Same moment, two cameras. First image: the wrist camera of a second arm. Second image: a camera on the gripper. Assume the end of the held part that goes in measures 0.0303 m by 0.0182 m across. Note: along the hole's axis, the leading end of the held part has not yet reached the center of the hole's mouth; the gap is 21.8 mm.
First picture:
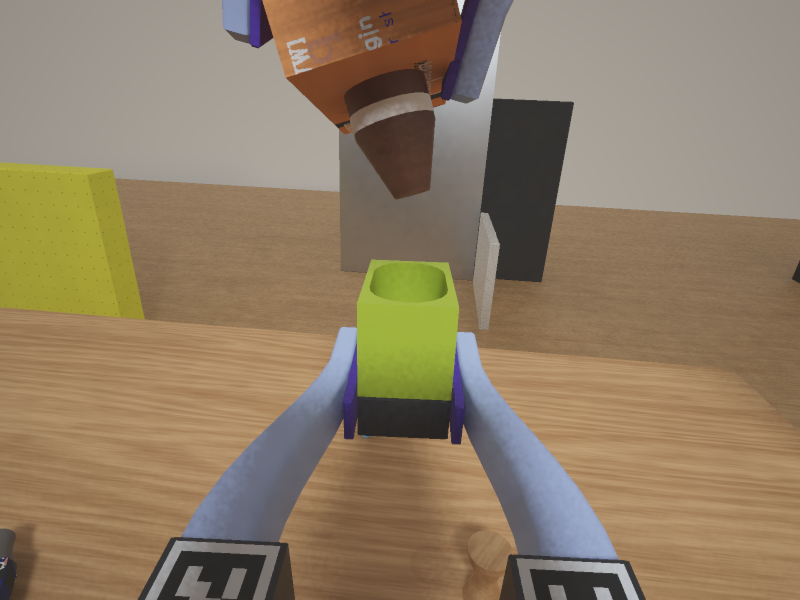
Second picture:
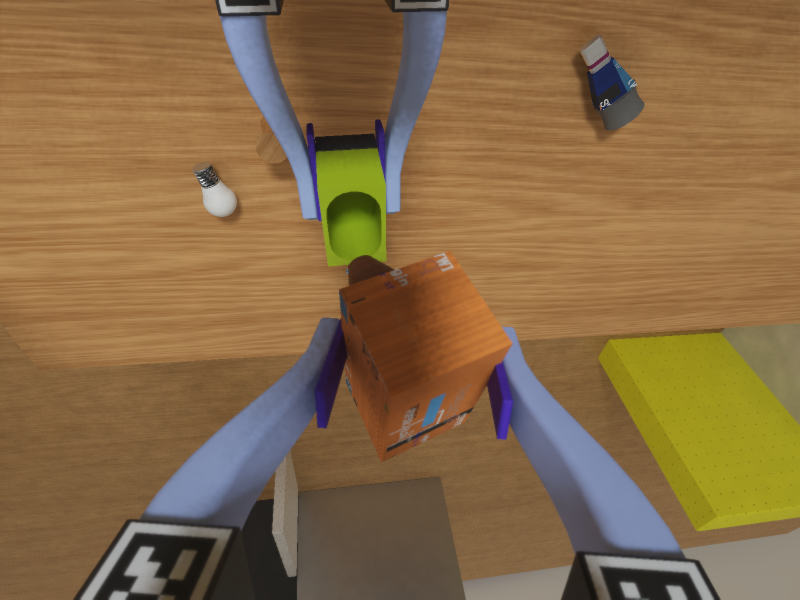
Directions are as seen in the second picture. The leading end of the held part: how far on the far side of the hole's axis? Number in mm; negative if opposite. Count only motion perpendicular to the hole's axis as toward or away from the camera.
-0.1
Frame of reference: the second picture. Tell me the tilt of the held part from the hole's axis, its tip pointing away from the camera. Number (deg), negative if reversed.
-11
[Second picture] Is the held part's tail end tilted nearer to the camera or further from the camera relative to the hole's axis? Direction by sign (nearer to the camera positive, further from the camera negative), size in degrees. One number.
-11
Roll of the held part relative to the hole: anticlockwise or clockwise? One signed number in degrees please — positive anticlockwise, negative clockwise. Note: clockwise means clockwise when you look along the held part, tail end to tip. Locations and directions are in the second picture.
0
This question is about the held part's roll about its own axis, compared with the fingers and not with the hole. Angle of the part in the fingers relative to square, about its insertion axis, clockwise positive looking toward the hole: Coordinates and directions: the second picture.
+5°
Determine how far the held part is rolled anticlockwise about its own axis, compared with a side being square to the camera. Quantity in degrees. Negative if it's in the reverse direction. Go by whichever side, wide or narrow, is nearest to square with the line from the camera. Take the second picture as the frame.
-16
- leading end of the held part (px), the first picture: [412, 194]
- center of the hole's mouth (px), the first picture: [409, 280]
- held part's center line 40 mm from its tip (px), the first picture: [366, 18]
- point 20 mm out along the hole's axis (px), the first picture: [412, 201]
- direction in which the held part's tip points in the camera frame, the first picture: [0.27, 0.95, 0.17]
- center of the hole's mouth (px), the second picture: [354, 228]
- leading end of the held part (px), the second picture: [360, 269]
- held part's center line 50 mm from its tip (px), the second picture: [431, 403]
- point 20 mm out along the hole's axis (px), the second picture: [359, 266]
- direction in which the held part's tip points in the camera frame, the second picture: [-0.44, -0.77, 0.46]
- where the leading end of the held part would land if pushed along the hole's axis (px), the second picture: [354, 228]
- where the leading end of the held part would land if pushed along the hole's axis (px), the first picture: [409, 280]
